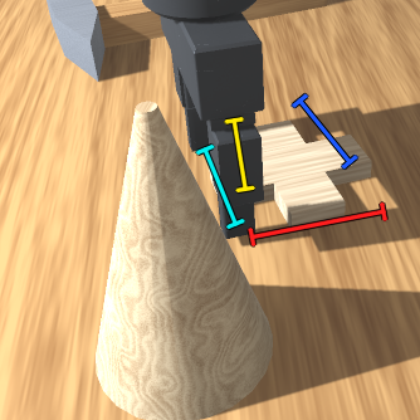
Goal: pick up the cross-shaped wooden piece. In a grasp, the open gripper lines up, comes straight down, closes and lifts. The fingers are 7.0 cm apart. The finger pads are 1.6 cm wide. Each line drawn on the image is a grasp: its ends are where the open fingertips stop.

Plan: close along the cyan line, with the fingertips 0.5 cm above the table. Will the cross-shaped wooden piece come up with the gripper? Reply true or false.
true
